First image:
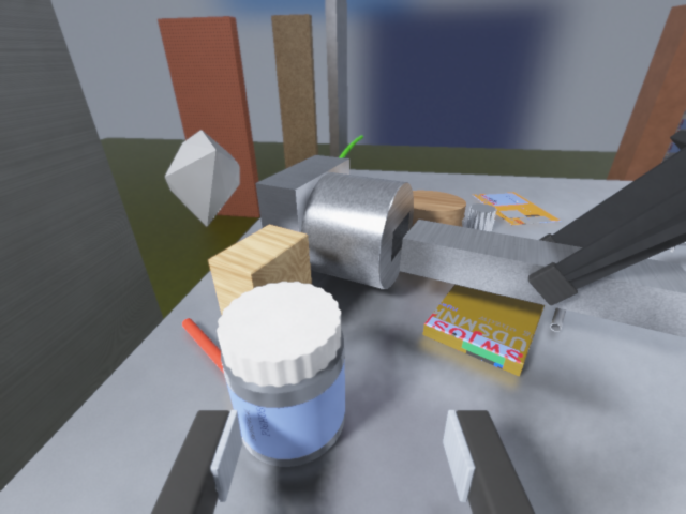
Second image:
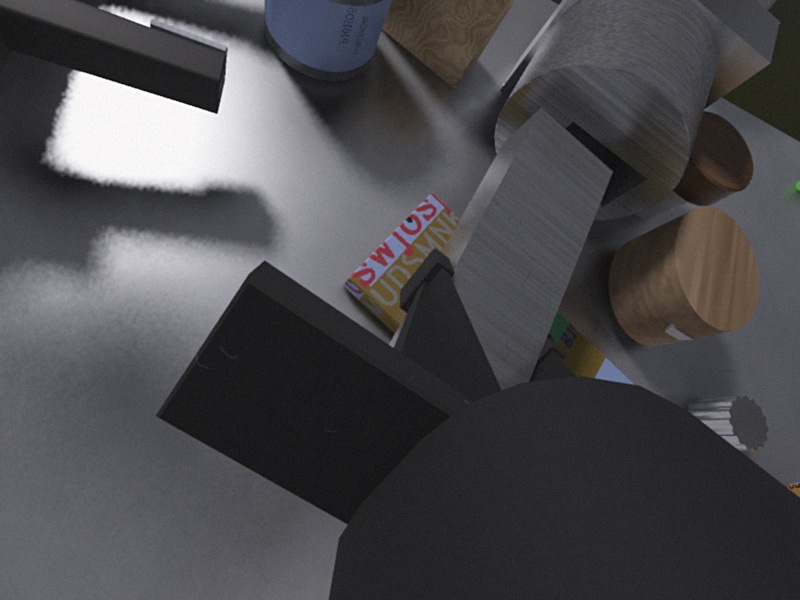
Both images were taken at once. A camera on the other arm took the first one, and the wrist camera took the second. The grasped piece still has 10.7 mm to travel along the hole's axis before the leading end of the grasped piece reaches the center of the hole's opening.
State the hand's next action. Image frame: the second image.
Roll the grasped piece 4° counterclockwise, as seen from its back end. Shift the grasped piece 13.2 mm right and 9.5 mm away from the camera. Then push it straight in.
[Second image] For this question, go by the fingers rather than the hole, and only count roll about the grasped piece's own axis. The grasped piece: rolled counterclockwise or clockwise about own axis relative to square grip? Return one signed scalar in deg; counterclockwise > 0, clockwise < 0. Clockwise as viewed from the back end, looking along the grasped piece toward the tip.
0
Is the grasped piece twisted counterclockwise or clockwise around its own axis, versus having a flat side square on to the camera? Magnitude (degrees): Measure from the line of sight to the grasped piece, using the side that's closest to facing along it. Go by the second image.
clockwise, 24°
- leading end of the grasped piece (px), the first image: (409, 244)
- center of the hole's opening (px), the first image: (400, 236)
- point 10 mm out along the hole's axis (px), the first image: (414, 238)
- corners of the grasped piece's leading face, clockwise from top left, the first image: (418, 219), (415, 249), (399, 270), (402, 238)
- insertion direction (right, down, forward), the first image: [-0.90, -0.21, 0.38]
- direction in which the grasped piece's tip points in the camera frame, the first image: [-0.90, -0.21, 0.38]
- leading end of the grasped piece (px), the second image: (556, 156)
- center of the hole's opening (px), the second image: (589, 167)
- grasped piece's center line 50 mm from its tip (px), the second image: (508, 254)
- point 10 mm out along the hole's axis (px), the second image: (582, 184)
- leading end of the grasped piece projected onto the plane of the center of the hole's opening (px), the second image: (565, 138)
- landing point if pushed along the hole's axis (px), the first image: (393, 240)
